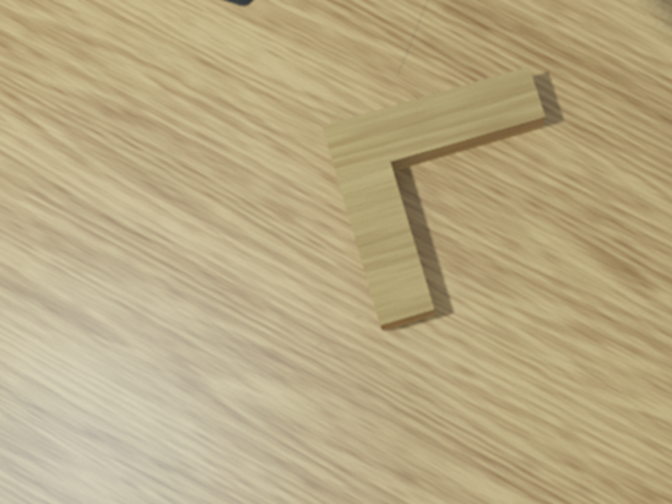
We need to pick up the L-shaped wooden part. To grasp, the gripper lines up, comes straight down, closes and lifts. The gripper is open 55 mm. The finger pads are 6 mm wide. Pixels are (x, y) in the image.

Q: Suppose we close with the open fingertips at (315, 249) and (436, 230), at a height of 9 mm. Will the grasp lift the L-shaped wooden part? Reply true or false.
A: true
